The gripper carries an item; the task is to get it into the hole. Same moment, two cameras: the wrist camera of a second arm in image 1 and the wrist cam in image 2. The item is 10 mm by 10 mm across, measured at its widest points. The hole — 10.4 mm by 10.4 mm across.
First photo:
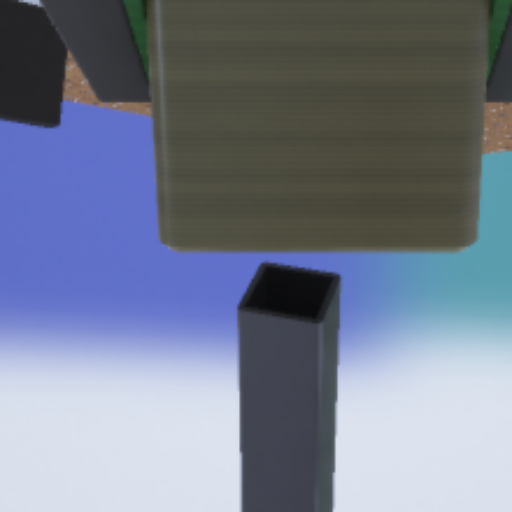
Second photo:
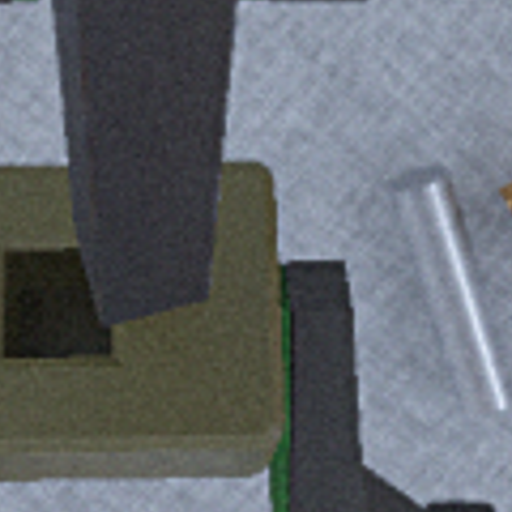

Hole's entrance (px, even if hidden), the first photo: x=363, y=200
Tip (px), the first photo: x=290, y=291
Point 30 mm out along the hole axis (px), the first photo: x=359, y=427
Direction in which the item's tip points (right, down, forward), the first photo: [0.02, -0.90, -0.43]
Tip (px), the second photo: x=141, y=261
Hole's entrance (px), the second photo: x=56, y=300
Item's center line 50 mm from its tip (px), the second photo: x=139, y=13
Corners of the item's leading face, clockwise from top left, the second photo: x=72, y=223, x=180, y=195, x=211, y=299, x=101, y=328
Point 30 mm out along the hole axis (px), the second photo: x=33, y=229
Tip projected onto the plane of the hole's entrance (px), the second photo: x=143, y=287
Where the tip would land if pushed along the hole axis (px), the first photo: x=289, y=196
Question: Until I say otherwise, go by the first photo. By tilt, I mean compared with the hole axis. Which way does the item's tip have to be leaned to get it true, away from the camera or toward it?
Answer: Away
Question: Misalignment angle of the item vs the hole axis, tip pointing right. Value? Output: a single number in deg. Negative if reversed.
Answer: 1
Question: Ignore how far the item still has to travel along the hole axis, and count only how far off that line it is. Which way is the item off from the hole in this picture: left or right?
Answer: left
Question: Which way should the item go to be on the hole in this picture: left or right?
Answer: right
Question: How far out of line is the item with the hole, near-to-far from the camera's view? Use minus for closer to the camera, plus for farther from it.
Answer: +1 mm
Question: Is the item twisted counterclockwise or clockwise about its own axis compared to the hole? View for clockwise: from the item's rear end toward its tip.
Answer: Counterclockwise
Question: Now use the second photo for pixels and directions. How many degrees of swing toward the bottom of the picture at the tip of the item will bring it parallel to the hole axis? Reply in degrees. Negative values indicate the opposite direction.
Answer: -7
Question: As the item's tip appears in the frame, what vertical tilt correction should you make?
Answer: Tip tilted up
